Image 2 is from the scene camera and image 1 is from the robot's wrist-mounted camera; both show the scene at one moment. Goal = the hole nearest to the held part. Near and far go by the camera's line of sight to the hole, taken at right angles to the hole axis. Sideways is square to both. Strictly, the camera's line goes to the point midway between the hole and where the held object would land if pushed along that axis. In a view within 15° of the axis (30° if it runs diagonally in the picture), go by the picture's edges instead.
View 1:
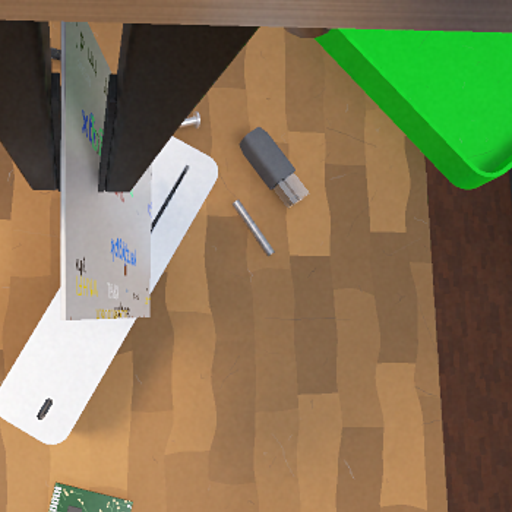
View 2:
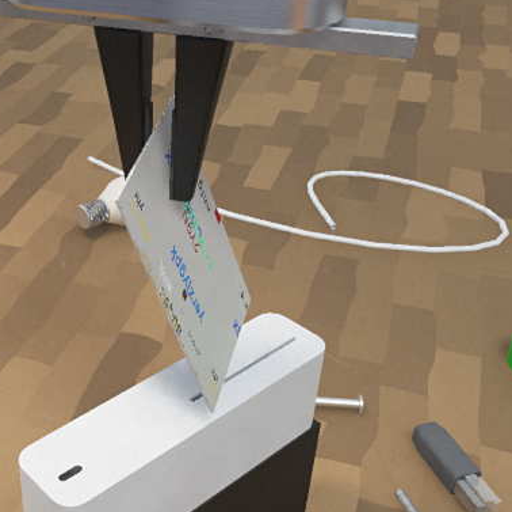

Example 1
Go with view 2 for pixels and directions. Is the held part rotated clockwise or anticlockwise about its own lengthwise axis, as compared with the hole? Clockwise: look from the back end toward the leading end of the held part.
anticlockwise

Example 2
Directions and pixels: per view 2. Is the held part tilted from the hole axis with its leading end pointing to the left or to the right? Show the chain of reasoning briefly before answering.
Leading end at [232, 352]
50 mm back along its center line: [186, 240]
If it were straight, that would be at [244, 226]
The difference has a component of 55.9 px to the left
At about 3.25 px/mm, that's 55.9 / 3.25 = 17.2 mm
Its back end leans asin(17.2 / 50) = 20° that way, so its leading end points to the right
Answer: right

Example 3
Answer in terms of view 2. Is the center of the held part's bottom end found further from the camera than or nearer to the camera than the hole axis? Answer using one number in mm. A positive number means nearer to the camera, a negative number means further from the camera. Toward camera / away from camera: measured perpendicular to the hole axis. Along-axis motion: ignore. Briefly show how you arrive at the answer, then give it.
View 2: leading end at [232, 352], hole at [246, 367]
View 1: leading end at [149, 238], hole at [153, 224]
Let g be the gap along the axis, d the offset away from view 2's camera, and s the offset to the right in view 2
s ≈ -5.2 mm
In view 2 it looks 4.2 mm out along the axis: 0.77 g + 0.63 d + 0.01 s = 4.2
In view 1 it looks 0.9 mm across the axis (right is positive): -0.56 d + 0.83 s = 0.9
Solving: g = 13.1 mm, d = -9.3 mm
Answer: 9.3

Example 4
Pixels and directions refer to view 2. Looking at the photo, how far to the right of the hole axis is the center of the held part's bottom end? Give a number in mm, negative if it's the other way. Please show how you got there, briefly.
Leading end at [232, 352], hole at [246, 367]
Gap along the axis ≈ 13.1 mm
Pushed straight in, it lands at [229, 382]
Its miss has a component of 14.8 px to the left
Scale that way ≈ 2.86 px/mm
Offset = 14.8 / 2.86 = 5.2 mm
Answer: -5.2

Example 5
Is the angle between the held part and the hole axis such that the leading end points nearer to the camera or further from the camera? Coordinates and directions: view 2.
further

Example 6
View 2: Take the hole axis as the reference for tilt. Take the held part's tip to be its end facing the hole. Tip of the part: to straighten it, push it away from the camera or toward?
Toward

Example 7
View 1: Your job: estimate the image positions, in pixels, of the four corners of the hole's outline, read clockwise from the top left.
[185, 165], [189, 167], [119, 285], [116, 283]

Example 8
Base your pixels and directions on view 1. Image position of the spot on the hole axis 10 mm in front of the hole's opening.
[158, 214]

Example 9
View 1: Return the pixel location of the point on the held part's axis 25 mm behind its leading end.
[135, 224]

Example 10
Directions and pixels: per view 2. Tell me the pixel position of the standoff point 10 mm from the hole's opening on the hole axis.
[248, 345]

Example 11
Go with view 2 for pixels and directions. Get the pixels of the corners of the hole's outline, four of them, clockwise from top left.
[191, 397], [292, 337], [295, 338], [194, 400]

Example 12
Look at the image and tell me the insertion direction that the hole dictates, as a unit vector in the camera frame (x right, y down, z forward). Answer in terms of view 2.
[0.02, 0.84, 0.55]

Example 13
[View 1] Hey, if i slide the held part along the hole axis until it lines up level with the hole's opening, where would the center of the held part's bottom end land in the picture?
[143, 250]

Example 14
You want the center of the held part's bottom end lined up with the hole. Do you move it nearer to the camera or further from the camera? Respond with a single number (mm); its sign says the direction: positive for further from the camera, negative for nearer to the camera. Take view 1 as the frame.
10.5
